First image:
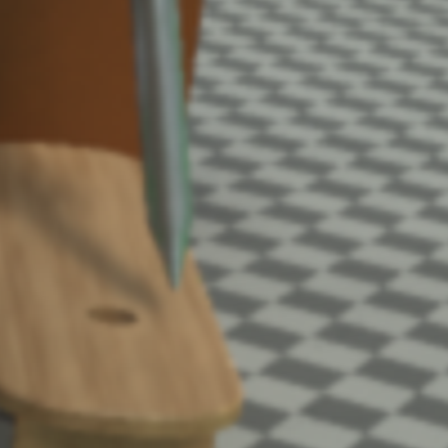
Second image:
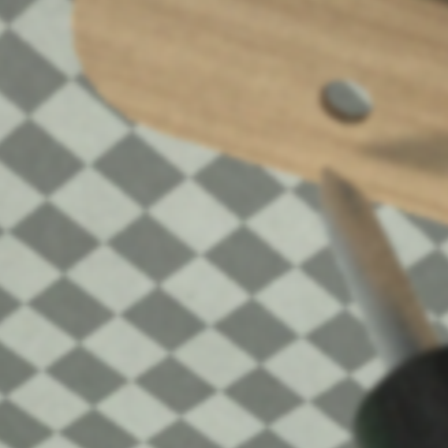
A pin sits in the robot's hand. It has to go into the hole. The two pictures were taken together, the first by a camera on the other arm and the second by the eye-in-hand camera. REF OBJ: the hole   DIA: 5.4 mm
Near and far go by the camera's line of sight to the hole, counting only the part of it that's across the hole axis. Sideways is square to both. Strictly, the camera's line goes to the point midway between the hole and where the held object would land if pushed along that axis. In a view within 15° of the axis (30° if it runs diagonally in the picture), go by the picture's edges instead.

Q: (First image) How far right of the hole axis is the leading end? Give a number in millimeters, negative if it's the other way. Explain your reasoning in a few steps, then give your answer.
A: Leading end at [174, 289], hole at [112, 315]
Gap along the axis ≈ 3.4 mm
Pushed straight in, it lands at [170, 320]
Its miss has a component of 57.9 px right
Scale that way ≈ 9.6 px/mm
Offset = 57.9 / 9.6 = 6.0 mm
Final answer: 6.0
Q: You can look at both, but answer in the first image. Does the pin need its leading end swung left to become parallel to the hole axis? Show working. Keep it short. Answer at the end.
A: Leading end at [174, 289]
30 mm back along its center line: [154, 14]
If it were straight, that would be at [216, 7]
The difference has a component of 60.0 px left
At about 9.76 px/mm, that's 60.0 / 9.76 = 6.1 mm
Its back end leans asin(6.1 / 30) = 12° that way, so its leading end points right
Final answer: yes
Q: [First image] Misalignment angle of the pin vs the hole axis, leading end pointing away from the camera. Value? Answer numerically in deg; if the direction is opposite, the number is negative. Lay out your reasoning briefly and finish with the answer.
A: If it were straight, the pin would be seen about 71° from end-on
It's seen about 102° from end-on
Its back end leans 102 - 71 = 31° farther from the camera, so its leading end points closer to the camera
Final answer: -31
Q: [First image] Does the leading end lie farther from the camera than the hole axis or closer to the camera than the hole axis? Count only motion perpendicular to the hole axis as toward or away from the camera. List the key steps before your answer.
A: The first image: leading end at [174, 289], hole at [112, 315]
The second image: leading end at [325, 168], hole at [345, 102]
Let g be the gap along the axis, d the offset away from the first image's camera, and s the offset to the right in the first image
s ≈ 6.0 mm
In the first image it looks 3.6 mm out along the axis: 0.94 g + 0.33 d = 3.6
In the second image it looks 1.8 mm across the axis (right is positive): 0.99 d + 0.12 s = 1.8
Solving: g = 3.4 mm, d = 1.1 mm
Final answer: farther
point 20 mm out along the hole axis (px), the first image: [137, 132]
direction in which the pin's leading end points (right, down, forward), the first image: [0.05, 0.98, -0.17]
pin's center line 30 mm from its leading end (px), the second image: [415, 360]
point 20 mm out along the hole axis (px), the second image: [269, 219]
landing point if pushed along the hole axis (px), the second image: [336, 150]
